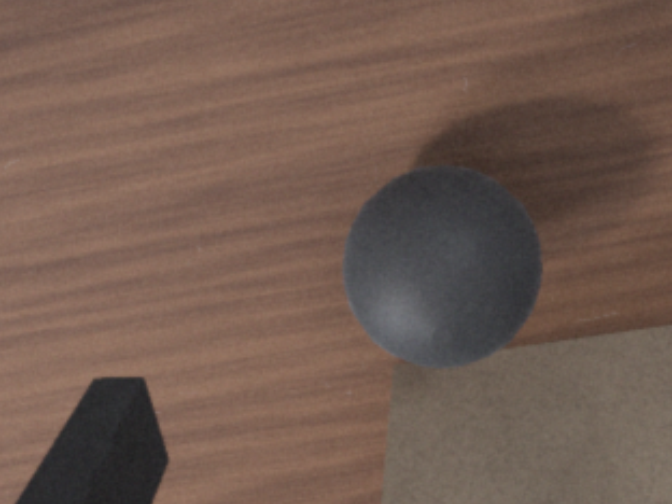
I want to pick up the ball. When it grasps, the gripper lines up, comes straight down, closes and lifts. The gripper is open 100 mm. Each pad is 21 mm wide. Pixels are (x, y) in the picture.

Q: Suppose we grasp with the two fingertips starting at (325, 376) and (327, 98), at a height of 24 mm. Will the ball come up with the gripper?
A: No.
